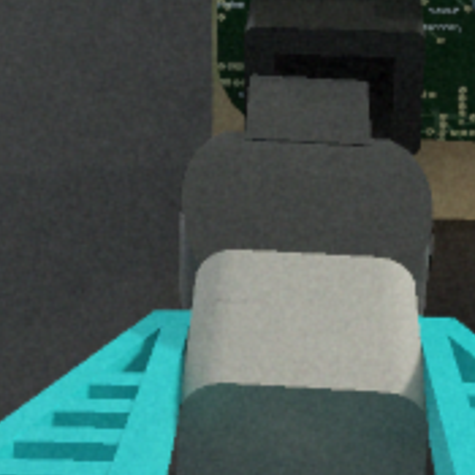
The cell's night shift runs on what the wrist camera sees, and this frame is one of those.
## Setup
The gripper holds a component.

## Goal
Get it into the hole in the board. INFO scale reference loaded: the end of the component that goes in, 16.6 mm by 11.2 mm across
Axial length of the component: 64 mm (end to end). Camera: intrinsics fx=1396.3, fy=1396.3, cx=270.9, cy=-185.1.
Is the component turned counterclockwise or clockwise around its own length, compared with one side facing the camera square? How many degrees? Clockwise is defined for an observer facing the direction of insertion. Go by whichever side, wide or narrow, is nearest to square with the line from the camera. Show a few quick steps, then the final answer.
Across its tip, its midline runs from (251, 107) to (361, 113)
Square to the camera, that would run from (251, 109) to (361, 111)
So it's rolled about 2° clockwise
=> Clockwise, 2 degrees

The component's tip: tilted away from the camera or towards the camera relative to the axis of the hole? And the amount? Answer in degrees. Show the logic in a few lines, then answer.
If it were straight, the component would be seen about 30° from end-on
It's seen about 32° from end-on
Its tail end leans 32 - 30 = 2° away from the camera, so its tip points towards the camera
=> Towards, 2 degrees

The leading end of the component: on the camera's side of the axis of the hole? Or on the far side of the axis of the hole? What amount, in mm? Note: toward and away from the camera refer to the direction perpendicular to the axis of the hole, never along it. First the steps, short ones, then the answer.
Tip at (306, 110), hole at (333, 92)
Gap along the axis ≈ 0.5 mm
Pushed straight in, it lands at (306, 108)
Its miss has a component of 18.4 px away from the camera
Scale that way ≈ 6.18 px/mm
Offset = 18.4 / 6.18 = 3.0 mm
=> Far side, 3.0 mm

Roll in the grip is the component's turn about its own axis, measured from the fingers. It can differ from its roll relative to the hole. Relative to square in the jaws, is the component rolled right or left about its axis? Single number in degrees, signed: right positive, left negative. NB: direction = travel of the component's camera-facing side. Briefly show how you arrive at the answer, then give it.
Across its tip, its midline runs from (251, 107) to (361, 113)
Square in the fingers, that would run from (251, 109) to (361, 111)
So it's rolled about 2° right
=> 2

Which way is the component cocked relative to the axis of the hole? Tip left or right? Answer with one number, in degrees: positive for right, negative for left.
-2

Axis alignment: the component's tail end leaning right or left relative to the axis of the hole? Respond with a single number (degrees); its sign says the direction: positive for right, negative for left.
2

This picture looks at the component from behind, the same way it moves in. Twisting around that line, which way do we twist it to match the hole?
Counterclockwise.

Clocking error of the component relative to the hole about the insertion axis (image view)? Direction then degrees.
CW 2 deg
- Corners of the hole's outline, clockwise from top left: (273, 53), (394, 57), (392, 130), (273, 125)
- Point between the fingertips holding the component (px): (303, 332)
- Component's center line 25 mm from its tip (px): (305, 218)
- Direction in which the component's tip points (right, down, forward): [0.03, -0.35, 0.94]
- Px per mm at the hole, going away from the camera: 6.2
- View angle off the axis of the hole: 30 degrees
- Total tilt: 3 degrees
